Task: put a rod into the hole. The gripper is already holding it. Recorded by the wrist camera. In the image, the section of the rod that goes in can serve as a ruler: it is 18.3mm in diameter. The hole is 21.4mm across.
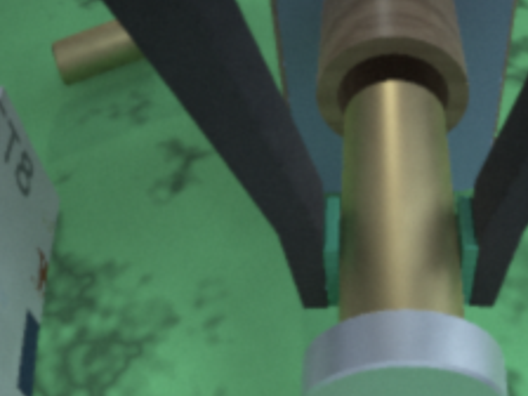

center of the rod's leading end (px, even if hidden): (394, 117)
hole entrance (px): (393, 97)
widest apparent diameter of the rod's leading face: 91 px
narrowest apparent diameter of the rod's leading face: 67 px
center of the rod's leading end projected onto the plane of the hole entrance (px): (393, 91)
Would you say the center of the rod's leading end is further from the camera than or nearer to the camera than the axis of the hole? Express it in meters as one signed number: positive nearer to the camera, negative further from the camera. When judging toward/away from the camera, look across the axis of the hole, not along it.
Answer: 0.0015
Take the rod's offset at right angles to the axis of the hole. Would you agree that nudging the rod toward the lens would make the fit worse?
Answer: Yes
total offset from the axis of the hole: 0.0015 m
